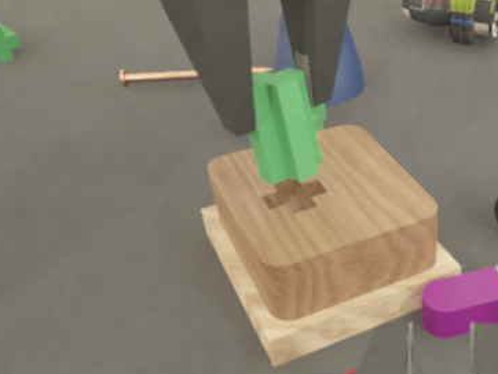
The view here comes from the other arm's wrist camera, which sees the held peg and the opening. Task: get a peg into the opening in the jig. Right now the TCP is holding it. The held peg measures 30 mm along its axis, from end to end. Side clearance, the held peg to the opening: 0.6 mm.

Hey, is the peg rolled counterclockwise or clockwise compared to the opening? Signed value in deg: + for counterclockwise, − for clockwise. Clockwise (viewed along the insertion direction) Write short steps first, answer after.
Across its bottom, its midline runs from (267, 182) to (316, 160)
Matched to the opening, that would run from (264, 180) to (320, 162)
So it's rolled about 14° counterclockwise
Answer: 14

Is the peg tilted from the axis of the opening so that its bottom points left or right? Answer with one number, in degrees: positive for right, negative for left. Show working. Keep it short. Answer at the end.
Bottom at (292, 171)
30 mm back along its center line: (269, 79)
If it were straight, that would be at (279, 84)
The difference has a component of 9.3 px left
At about 3.49 px/mm, that's 9.3 / 3.49 = 2.7 mm
Its rear end leans asin(2.7 / 30) = 5° that way, so its bottom points right
Answer: 5

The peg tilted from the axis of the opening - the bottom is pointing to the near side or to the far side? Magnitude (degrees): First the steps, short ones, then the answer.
If it were straight, the peg would be seen about 58° from end-on
It's seen about 68° from end-on
Its rear end leans 68 - 58 = 10° to the far side, so its bottom points to the near side
Answer: near side, 10°
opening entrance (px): (294, 194)
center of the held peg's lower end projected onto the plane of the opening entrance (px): (295, 193)
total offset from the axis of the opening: 0.6 mm
